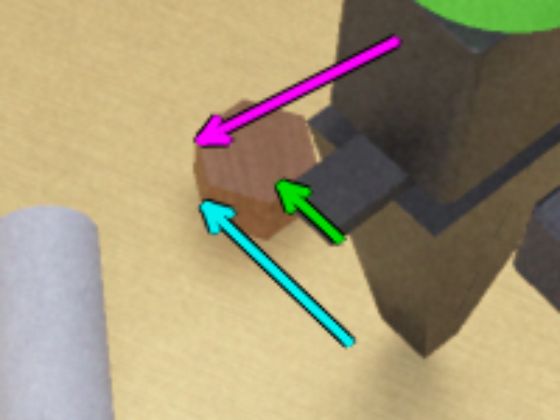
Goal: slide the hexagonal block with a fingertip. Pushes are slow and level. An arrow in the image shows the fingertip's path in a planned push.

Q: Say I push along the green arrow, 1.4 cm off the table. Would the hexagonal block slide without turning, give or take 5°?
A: Yes.
